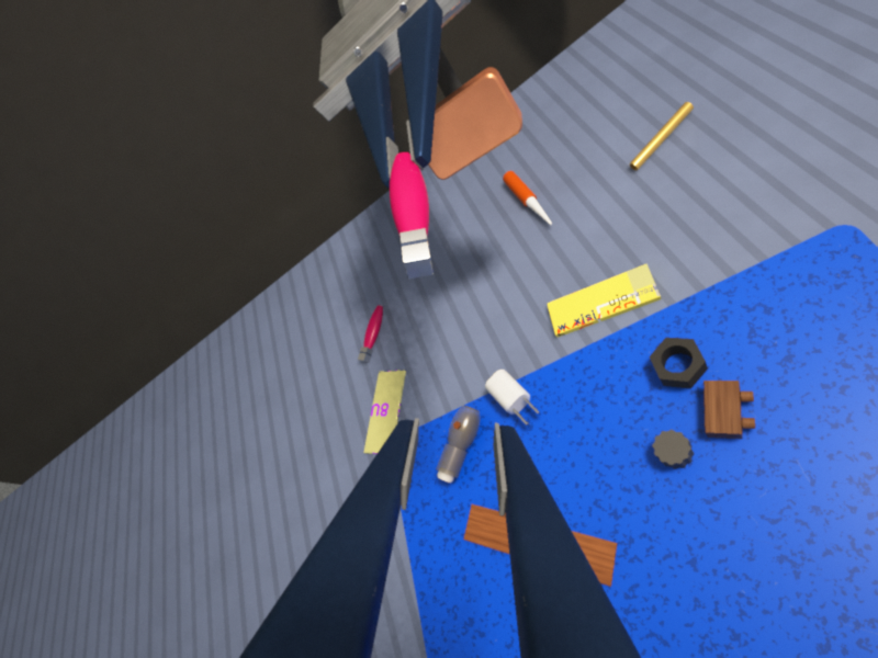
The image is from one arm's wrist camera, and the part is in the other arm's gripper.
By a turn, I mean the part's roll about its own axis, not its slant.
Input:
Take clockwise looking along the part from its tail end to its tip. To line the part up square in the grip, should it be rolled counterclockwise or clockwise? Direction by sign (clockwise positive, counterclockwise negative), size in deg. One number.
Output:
31
